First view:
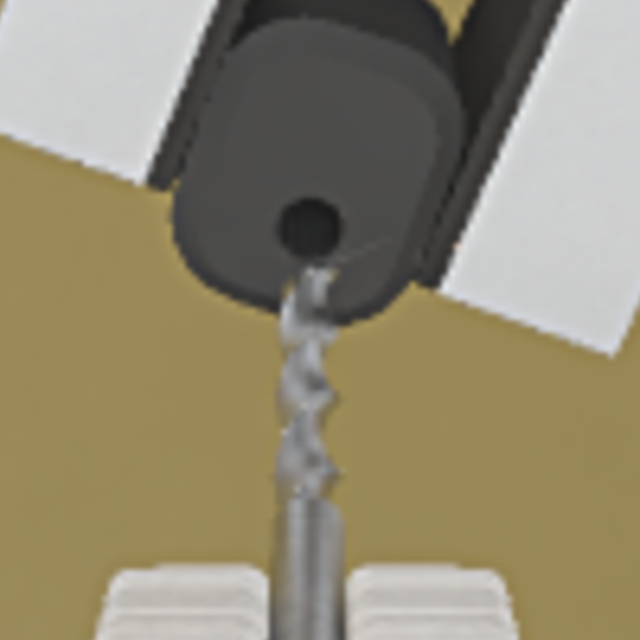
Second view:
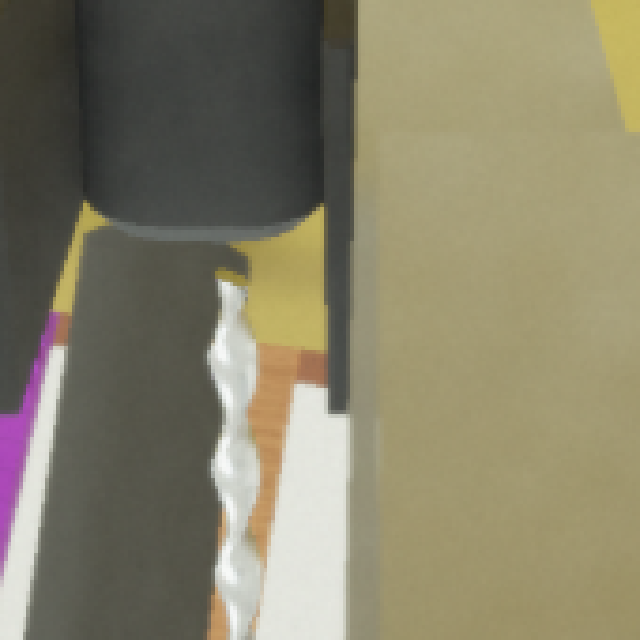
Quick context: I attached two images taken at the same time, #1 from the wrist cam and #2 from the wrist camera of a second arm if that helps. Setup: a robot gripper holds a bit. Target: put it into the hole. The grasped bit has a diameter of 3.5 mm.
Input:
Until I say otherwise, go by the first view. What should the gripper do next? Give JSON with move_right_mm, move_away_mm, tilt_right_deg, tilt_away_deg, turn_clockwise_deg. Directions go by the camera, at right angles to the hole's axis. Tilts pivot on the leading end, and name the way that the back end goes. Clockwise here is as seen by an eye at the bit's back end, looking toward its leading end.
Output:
{"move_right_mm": 0.0, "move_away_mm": 0.0, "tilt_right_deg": 0, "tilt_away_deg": 0, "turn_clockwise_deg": 0}
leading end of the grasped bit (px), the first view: (310, 281)
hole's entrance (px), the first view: (310, 231)
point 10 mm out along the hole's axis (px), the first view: (310, 295)
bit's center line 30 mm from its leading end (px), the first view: (308, 526)
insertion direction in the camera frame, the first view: [0.00, -0.21, 0.98]
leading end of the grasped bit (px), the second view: (232, 278)
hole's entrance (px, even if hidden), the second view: (229, 173)
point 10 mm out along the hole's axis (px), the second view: (232, 307)
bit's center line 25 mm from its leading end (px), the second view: (238, 590)
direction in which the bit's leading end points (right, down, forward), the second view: [0.00, -0.96, -0.29]
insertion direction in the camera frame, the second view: [0.00, -0.96, -0.29]
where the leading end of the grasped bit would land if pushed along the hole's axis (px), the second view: (229, 173)
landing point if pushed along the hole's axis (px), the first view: (310, 231)
